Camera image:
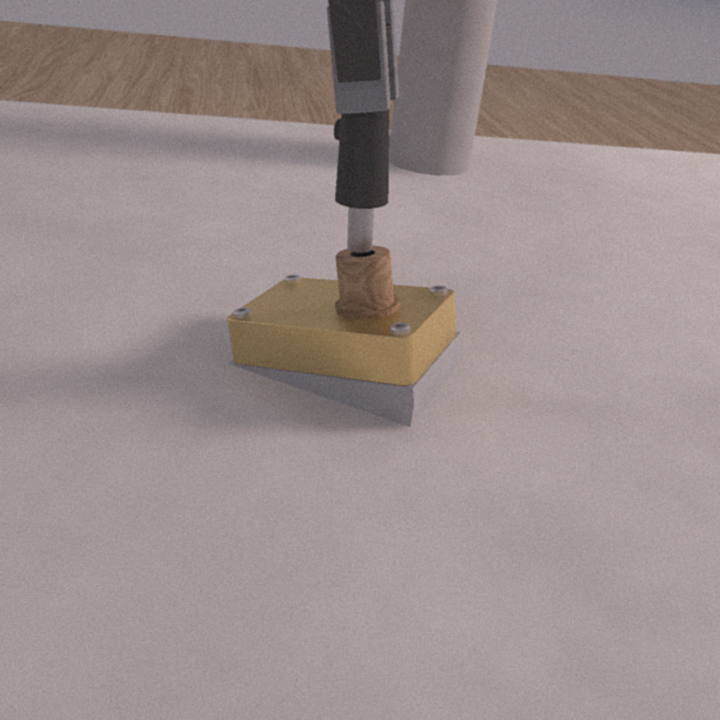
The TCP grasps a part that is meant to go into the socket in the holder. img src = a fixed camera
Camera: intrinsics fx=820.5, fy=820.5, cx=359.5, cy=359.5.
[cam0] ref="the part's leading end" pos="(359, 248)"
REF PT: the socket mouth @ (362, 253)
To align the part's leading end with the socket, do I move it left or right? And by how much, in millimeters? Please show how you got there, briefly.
Tip at (359, 248), socket at (362, 253)
Gap along the axis ≈ 1.8 mm
Pushed straight in, it lands at (360, 252)
Its miss has a component of 2.7 px left
Scale that way ≈ 2.7 px/mm
Offset = 2.7 / 2.7 = 1.0 mm
So: 1.0 mm right
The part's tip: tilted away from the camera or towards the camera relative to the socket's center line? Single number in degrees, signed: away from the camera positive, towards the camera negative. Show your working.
Tip at (359, 248)
30 mm back along its center line: (363, 167)
If it were straight, that would be at (352, 166)
The difference has a component of 1.4 px towards the camera
At about 0.57 px/mm, that's 1.4 / 0.57 = 2.5 mm
Its rear end leans asin(2.5 / 30) = 5° that way, so its tip points away from the camera
So: 5
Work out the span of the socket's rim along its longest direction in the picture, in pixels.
26
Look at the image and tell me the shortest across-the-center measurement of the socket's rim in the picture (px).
8
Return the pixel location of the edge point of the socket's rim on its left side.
(349, 254)
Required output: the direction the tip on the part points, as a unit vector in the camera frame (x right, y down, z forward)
[-0.04, 0.87, 0.48]
